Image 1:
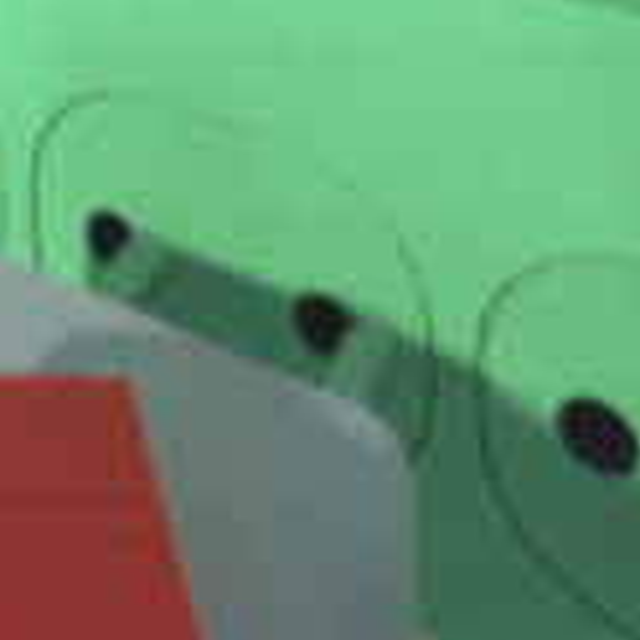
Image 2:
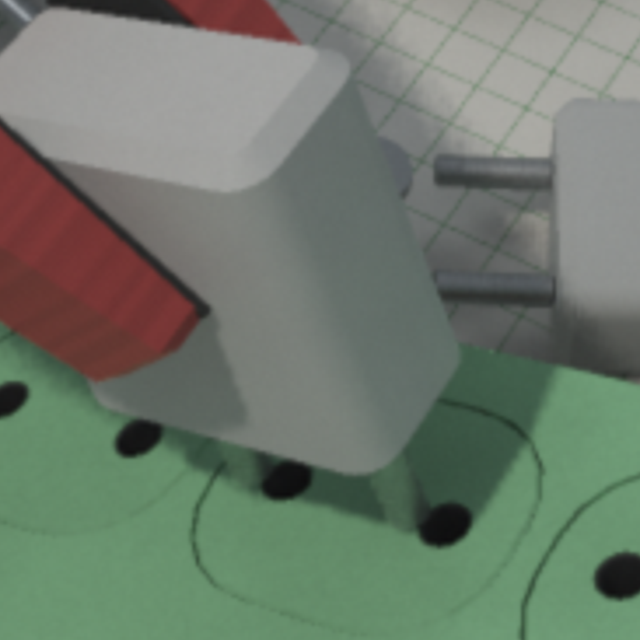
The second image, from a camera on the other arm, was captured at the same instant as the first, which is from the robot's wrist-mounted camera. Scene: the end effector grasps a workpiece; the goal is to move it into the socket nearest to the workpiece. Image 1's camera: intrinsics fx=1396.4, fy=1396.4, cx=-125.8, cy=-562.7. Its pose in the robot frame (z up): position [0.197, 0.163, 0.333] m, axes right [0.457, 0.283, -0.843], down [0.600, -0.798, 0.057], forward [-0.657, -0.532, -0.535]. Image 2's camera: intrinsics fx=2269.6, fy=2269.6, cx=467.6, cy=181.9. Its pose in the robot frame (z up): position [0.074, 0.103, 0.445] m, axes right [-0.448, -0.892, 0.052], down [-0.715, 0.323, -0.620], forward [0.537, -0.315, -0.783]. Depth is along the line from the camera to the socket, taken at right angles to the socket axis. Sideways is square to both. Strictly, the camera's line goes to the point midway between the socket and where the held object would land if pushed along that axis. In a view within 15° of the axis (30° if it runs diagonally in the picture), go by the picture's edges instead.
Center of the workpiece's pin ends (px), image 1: (257, 298)
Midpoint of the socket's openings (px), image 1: (214, 282)
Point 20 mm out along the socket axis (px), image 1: (102, 433)
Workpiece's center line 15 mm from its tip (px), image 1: (180, 414)
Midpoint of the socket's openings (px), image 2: (364, 502)
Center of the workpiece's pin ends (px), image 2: (330, 493)
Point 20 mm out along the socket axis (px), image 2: (302, 365)
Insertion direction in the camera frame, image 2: [0.26, 0.72, 0.64]
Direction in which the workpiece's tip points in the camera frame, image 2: [0.26, 0.73, 0.63]
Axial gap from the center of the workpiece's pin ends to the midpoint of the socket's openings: 0 mm
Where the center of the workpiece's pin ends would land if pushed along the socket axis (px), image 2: (331, 494)
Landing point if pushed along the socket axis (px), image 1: (258, 297)
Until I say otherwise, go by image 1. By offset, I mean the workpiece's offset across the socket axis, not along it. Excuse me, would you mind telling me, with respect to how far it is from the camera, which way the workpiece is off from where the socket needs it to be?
Too near the camera
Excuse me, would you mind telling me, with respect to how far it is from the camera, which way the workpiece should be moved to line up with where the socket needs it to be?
Farther from the camera
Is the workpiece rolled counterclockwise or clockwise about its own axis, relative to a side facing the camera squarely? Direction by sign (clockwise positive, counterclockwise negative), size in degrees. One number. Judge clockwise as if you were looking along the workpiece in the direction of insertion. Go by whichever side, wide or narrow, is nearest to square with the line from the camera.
-28.0
